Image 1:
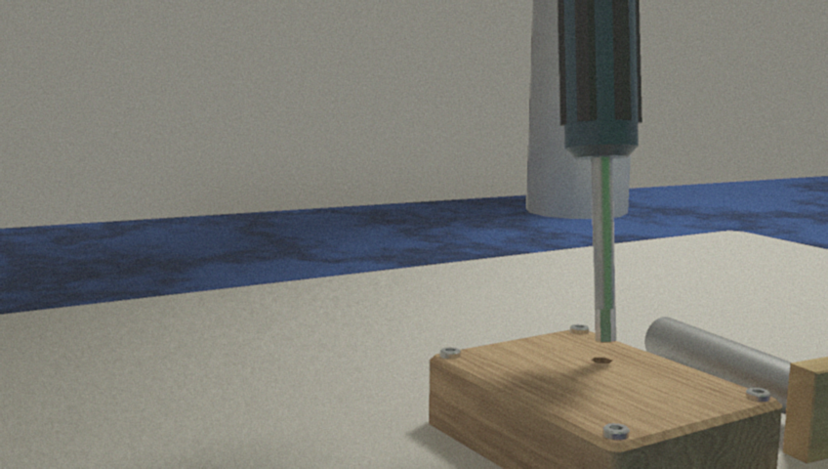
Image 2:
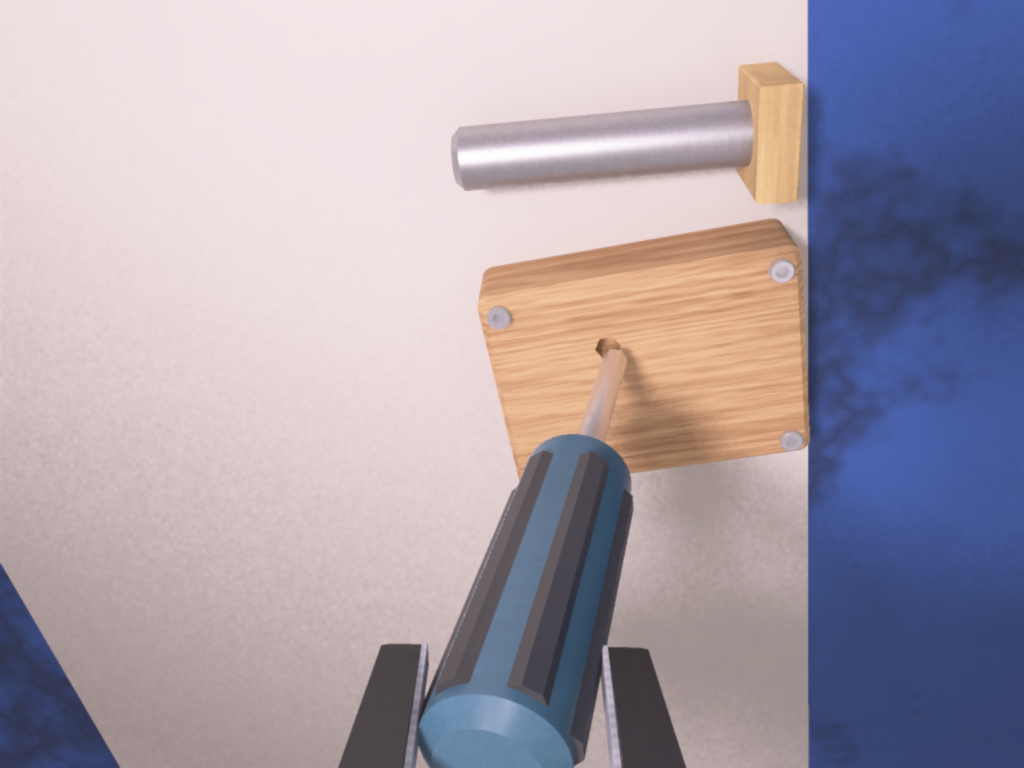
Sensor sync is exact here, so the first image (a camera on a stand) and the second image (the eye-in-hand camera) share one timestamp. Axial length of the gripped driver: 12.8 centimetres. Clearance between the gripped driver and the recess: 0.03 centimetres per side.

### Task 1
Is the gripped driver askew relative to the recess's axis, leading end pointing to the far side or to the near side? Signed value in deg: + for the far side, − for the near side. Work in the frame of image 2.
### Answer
4
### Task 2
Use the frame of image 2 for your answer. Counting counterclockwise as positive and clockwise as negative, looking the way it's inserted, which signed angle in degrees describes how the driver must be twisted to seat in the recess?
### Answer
12°
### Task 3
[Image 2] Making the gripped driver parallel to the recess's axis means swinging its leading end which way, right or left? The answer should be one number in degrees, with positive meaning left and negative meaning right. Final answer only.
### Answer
10
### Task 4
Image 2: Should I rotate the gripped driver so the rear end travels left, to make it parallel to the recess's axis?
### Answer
No
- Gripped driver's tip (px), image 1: [605, 342]
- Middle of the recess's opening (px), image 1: [601, 360]
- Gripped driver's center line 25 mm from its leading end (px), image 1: [603, 258]
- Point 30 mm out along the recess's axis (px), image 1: [606, 262]
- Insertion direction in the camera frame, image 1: [-0.01, 0.98, 0.19]
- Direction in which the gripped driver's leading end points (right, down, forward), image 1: [0.02, 1.00, 0.00]
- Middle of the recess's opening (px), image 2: [607, 347]
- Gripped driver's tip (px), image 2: [615, 358]
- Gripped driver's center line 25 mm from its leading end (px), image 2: [601, 404]
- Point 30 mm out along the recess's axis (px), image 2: [614, 406]
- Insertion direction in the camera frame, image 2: [0.04, -0.49, 0.87]
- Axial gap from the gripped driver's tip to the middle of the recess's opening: 6.2 mm
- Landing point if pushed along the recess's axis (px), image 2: [613, 347]
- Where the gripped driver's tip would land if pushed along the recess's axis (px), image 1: [604, 361]
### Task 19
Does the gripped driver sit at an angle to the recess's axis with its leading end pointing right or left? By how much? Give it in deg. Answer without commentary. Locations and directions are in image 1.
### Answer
Right, 4 deg
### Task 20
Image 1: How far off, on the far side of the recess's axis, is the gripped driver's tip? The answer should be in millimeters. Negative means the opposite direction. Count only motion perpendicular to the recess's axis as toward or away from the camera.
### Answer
-1.3
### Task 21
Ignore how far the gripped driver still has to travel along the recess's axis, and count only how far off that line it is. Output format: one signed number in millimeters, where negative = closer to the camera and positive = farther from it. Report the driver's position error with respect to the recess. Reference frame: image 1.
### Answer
-1.3
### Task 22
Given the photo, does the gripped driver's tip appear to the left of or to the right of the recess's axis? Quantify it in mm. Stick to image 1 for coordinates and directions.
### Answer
Right, 0.9 mm
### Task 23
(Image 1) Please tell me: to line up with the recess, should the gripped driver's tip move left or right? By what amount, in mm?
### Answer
Left, 0.9 mm
